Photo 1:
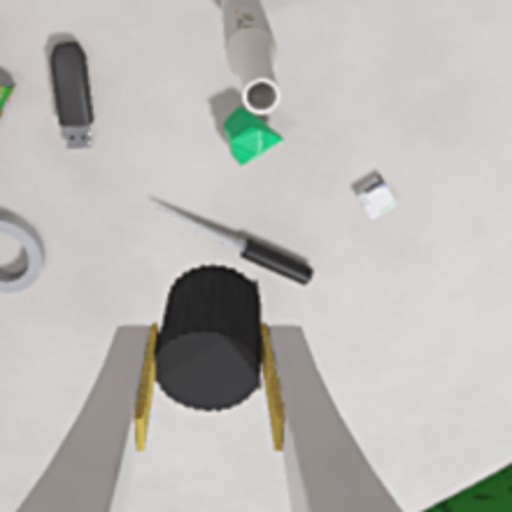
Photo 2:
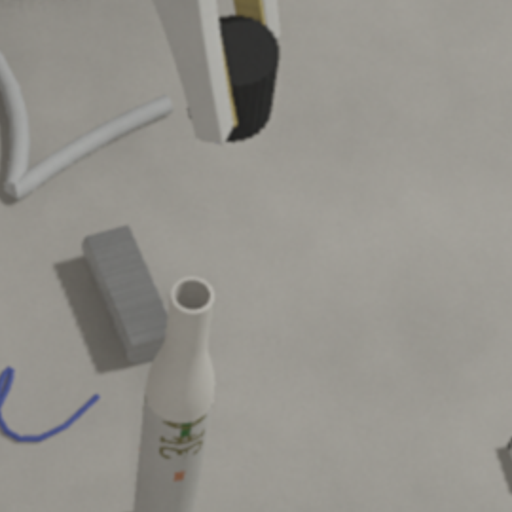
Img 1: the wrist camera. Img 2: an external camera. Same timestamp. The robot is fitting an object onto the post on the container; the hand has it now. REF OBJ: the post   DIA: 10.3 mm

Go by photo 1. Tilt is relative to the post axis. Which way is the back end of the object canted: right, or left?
It's canted left.
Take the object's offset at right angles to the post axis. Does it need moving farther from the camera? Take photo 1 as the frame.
No.
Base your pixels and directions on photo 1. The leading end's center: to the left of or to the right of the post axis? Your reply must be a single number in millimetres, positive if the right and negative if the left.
-14.4
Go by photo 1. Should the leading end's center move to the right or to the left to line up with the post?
right
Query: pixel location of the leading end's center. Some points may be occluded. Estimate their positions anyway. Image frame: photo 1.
(214, 303)
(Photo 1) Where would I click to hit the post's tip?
(261, 96)
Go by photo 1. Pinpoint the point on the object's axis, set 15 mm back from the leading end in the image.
(207, 361)
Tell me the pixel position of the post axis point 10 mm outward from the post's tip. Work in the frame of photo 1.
(264, 108)
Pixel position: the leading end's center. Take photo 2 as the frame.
(229, 107)
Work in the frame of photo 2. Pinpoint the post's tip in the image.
(192, 294)
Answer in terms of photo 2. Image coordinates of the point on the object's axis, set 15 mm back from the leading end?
(234, 59)
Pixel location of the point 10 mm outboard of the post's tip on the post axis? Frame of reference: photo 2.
(195, 271)
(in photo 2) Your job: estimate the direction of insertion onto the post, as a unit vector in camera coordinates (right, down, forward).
[0.00, 0.53, 0.85]
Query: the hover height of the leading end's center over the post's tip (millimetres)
87.5 mm
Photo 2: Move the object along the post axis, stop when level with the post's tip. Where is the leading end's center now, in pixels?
(195, 349)
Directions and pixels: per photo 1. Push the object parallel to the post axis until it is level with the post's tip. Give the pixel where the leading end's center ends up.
(211, 117)
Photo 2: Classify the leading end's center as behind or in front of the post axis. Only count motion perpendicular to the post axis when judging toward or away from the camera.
in front
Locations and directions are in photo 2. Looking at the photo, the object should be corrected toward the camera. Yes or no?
No
